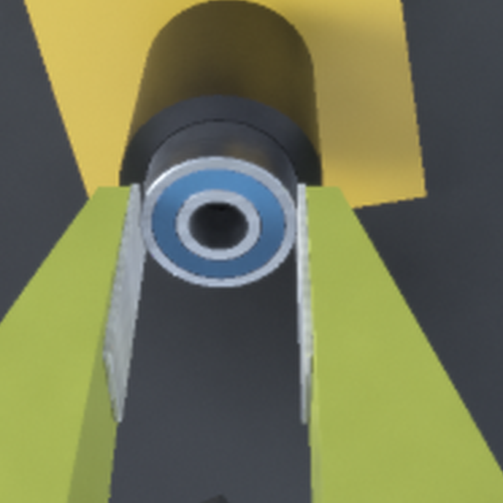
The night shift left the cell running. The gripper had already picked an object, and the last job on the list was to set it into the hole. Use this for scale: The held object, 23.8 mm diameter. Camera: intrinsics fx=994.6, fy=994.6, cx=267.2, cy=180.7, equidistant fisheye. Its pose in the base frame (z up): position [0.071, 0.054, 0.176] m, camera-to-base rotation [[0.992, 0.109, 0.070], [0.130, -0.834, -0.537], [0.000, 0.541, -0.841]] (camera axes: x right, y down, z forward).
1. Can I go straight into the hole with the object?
Yes. It's lined up and straight, so slide it straight in.

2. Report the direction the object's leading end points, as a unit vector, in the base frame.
[0.00, 0.00, -1.00]

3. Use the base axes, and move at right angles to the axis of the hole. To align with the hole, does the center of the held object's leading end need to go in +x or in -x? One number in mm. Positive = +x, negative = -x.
0.0

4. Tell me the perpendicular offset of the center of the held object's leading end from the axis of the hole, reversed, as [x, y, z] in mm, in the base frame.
[0.0, 0.1, 0.0]
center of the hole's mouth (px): (221, 186)
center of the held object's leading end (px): (221, 186)
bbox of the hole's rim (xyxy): [145, 119, 297, 247]
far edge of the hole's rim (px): (216, 247)
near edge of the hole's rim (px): (225, 119)
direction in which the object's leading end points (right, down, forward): [0.00, -0.54, 0.84]

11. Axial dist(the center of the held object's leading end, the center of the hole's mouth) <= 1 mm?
yes
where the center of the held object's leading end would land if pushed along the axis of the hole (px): (221, 186)
